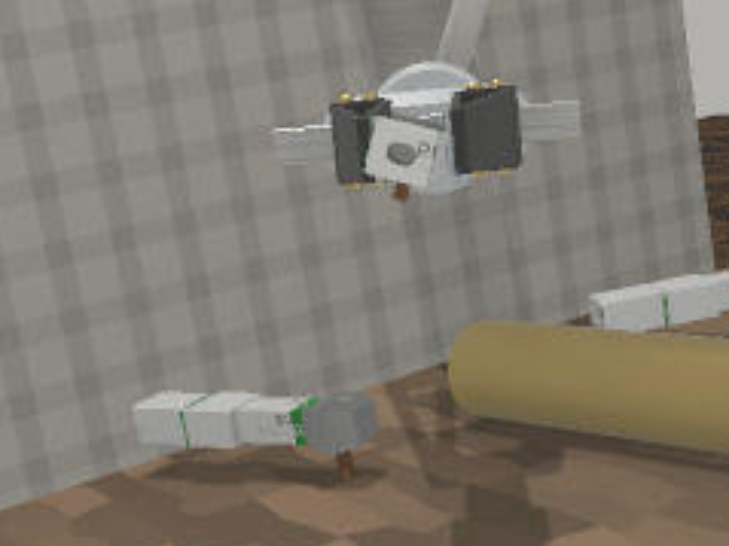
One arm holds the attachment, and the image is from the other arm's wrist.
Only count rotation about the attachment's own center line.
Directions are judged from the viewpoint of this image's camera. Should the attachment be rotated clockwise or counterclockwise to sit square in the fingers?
counterclockwise
